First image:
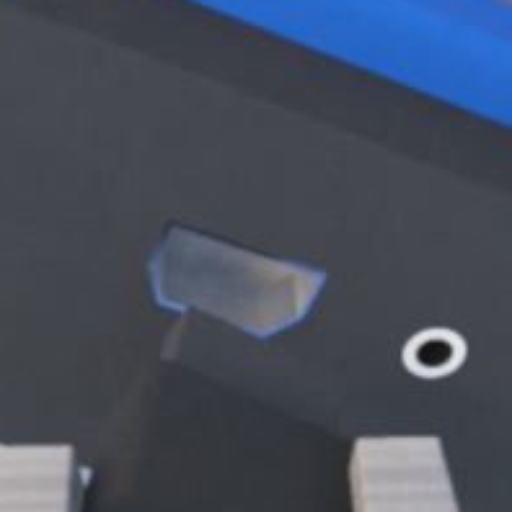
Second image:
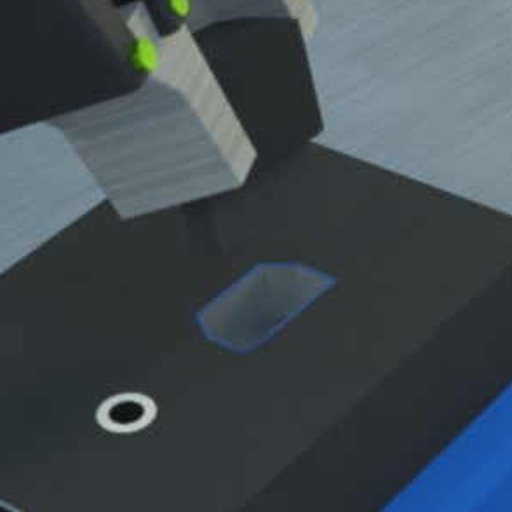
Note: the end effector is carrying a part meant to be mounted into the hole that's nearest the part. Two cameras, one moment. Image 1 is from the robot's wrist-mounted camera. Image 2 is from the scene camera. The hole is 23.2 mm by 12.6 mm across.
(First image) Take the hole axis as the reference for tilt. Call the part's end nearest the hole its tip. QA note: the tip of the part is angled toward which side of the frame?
Right
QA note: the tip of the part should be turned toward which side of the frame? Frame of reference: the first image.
Left
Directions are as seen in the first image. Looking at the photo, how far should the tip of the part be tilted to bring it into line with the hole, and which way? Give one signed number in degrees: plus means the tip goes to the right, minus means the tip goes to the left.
-13°
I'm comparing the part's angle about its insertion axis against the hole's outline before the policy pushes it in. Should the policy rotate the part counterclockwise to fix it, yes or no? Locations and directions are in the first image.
Yes.
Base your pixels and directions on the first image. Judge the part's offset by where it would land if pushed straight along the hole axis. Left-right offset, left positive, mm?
-2 mm
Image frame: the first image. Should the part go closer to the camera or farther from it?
Closer
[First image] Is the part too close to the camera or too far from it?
Too far
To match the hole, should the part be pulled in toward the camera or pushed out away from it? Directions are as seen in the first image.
Pulled in
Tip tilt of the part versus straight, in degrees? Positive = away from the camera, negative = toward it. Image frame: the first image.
-12°
